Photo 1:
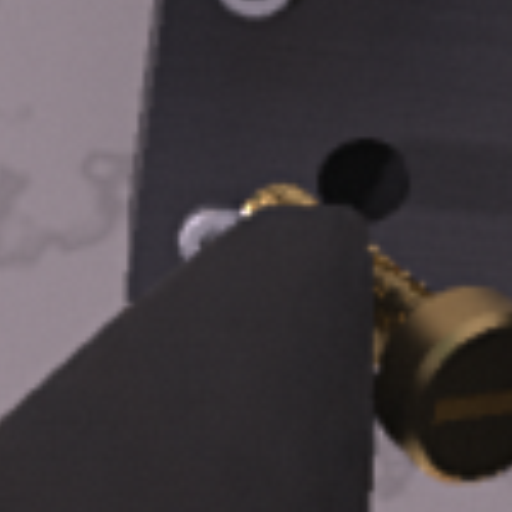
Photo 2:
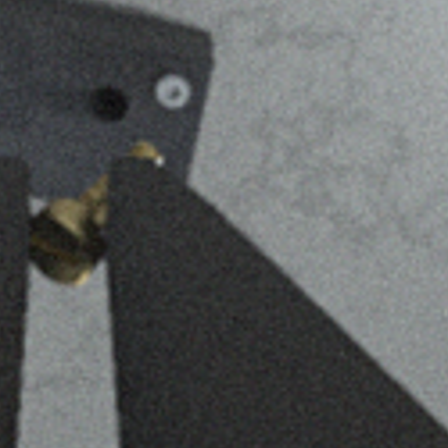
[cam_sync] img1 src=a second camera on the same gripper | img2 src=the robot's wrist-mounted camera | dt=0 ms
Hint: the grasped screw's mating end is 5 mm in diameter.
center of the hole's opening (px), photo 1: (363, 181)
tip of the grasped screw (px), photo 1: (275, 221)
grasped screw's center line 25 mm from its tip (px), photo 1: (488, 400)
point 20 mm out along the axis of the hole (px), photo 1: (398, 326)
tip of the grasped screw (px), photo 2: (146, 159)
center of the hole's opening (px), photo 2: (109, 104)
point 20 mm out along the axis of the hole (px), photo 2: (94, 164)
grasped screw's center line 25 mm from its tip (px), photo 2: (56, 249)
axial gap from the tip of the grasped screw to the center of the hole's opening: 12 mm
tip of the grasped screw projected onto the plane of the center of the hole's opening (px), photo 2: (149, 125)
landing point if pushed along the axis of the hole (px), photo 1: (265, 145)
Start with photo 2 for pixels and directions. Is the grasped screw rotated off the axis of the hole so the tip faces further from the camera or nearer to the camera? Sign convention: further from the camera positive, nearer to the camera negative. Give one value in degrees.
-4.7
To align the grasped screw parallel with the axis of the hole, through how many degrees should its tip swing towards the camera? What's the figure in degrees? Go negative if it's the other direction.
-4.7
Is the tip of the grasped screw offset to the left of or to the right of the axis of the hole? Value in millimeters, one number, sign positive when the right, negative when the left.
7
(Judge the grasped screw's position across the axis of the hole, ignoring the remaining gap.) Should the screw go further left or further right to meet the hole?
left
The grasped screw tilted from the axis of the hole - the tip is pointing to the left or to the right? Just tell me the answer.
right
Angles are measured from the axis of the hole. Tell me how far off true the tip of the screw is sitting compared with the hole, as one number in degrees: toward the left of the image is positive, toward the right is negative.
-21.5°
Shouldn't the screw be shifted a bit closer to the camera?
Yes
